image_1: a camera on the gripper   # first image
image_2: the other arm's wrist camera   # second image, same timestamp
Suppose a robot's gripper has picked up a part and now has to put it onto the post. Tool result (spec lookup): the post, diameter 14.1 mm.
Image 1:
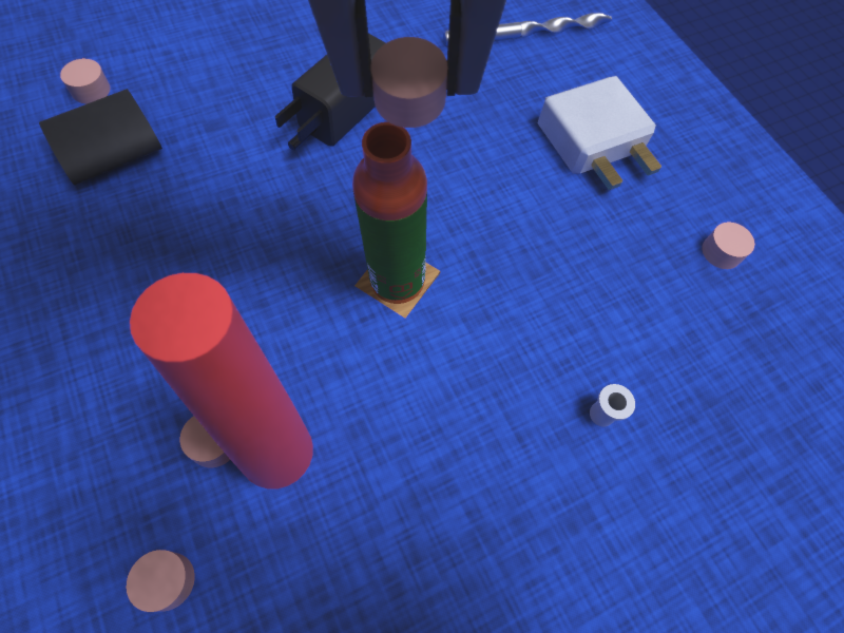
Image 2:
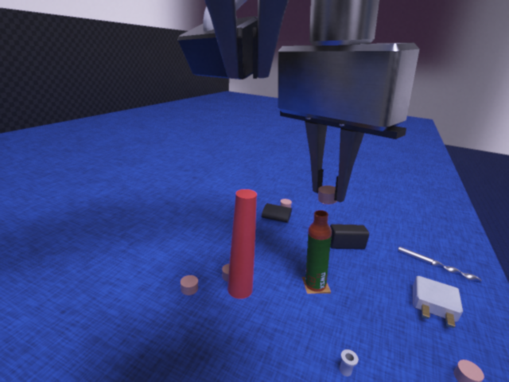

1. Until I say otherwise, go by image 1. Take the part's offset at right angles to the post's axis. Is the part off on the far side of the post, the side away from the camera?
No

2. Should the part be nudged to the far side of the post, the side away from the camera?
Yes

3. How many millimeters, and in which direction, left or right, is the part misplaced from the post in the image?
7 mm, right
